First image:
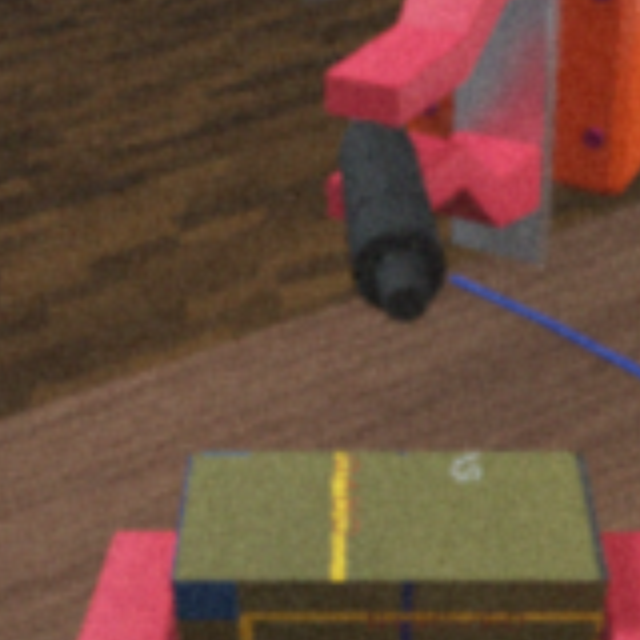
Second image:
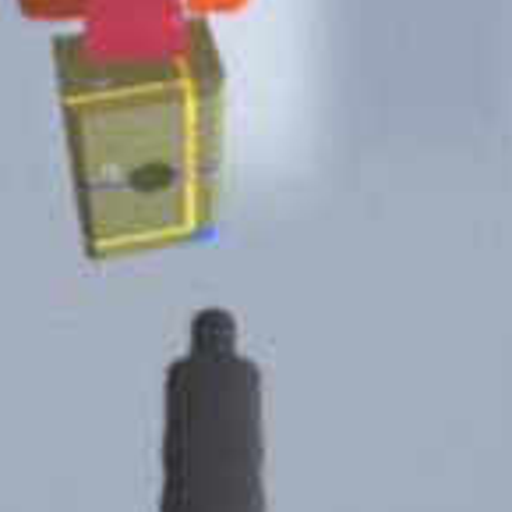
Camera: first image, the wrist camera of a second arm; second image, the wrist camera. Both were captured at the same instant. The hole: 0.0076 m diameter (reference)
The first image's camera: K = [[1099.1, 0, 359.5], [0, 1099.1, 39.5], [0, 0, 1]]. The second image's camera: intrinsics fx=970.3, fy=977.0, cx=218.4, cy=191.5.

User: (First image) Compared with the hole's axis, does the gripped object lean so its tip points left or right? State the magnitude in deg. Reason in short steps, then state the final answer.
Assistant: Tip at [406, 305]
50 mm back along its center line: [377, 154]
If it were straight, that would be at [395, 95]
The difference has a component of 21.1 px left
At about 5.74 px/mm, that's 21.1 / 5.74 = 3.7 mm
Its tail end leans asin(3.7 / 50) = 4° that way, so its tip points right
Answer: Right, 4°
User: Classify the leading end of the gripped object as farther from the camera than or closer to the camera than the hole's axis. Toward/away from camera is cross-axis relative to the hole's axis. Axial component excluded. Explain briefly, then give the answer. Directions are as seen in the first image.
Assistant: The first image: tip at [406, 305], hole at [400, 514]
The second image: tip at [213, 317], hole at [151, 177]
Let g be the gap along the axis, d the offset away from the first image's camera, and s the offset to the right in the first image
s ≈ 1.8 mm
In the first image it looks 25.5 mm out along the axis: 0.81 g - 0.59 d = 25.5
In the second image it looks 3.7 mm across the axis (right is positive): -0.98 d + 0.17 s = 3.7
Solving: g = 29.0 mm, d = -3.5 mm
Answer: Closer
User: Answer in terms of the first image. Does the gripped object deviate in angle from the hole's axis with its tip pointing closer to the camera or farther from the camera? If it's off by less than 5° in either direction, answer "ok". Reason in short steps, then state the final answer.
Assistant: Tip at [406, 305]
50 mm back along its center line: [377, 154]
If it were straight, that would be at [395, 95]
The difference has a component of 53.1 px farther from the camera
At about 4.7 px/mm, that's 53.1 / 4.7 = 11.3 mm
Its tail end leans asin(11.3 / 50) = 13° that way, so its tip points closer to the camera
Answer: Closer
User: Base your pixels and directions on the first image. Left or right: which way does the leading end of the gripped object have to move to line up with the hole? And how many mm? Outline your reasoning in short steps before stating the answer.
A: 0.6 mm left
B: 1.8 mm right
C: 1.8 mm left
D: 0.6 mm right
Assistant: Tip at [406, 305], hole at [400, 514]
Gap along the axis ≈ 29.0 mm
Pushed straight in, it lands at [415, 493]
Its miss has a component of 16.3 px right
Scale that way ≈ 9.0 px/mm
Offset = 16.3 / 9.0 = 1.8 mm
Answer: C
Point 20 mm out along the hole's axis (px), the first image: [395, 375]
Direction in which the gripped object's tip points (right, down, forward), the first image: [0.06, 0.30, -0.95]
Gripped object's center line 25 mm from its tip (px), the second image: [212, 488]
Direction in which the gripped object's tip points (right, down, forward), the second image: [0.00, -0.82, 0.58]
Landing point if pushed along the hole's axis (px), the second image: [172, 167]
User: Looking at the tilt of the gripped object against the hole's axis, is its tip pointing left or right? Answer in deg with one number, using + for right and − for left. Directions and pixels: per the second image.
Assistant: 14
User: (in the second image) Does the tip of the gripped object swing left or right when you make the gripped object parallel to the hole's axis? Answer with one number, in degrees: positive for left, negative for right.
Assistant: 14
